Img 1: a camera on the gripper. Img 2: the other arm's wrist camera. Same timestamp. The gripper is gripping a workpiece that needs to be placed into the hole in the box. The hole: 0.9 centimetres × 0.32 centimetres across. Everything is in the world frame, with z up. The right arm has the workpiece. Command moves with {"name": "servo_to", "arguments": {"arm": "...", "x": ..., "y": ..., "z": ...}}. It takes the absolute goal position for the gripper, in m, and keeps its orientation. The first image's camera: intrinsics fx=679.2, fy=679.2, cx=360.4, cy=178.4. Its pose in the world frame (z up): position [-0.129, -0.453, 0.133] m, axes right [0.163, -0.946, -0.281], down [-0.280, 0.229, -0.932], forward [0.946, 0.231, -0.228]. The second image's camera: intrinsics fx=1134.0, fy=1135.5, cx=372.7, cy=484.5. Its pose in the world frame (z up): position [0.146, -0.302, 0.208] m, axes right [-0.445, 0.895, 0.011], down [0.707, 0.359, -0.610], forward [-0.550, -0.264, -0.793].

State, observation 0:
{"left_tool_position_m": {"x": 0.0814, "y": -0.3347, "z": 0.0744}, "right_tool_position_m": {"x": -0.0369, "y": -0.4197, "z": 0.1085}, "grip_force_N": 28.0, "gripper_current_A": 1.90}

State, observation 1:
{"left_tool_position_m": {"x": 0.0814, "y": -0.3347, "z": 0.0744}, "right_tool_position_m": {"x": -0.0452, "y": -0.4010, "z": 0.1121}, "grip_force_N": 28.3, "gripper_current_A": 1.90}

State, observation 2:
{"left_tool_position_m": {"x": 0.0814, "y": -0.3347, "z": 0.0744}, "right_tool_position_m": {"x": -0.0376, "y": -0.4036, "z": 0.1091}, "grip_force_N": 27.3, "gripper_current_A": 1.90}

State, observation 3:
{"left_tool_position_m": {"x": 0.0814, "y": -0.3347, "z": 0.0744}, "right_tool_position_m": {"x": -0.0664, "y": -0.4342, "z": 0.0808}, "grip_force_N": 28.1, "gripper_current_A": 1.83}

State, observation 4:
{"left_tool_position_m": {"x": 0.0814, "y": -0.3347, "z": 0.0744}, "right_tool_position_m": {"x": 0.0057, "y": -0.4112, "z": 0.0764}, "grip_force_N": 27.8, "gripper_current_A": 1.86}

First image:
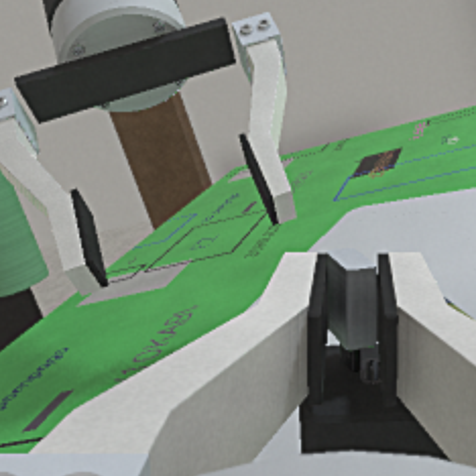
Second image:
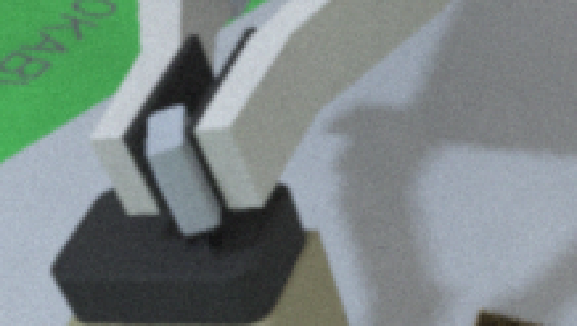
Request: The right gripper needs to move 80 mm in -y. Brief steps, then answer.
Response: Now at {"x": 0.0057, "y": -0.4112, "z": 0.0764}
Move by {"x": 0.0000, "y": -0.0800, "z": 0.0000}
x: 0.0057 + 0.0000 = 0.0057
y: -0.4112 - 0.0800 = -0.4912
z: 0.0764 + 0.0000 = 0.0764
=> {"name": "servo_to", "arguments": {"arm": "right", "x": 0.0057, "y": -0.4912, "z": 0.0764}}
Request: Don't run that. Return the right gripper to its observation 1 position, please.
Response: {"name": "servo_to", "arguments": {"arm": "right", "x": -0.0452, "y": -0.4010, "z": 0.1121}}
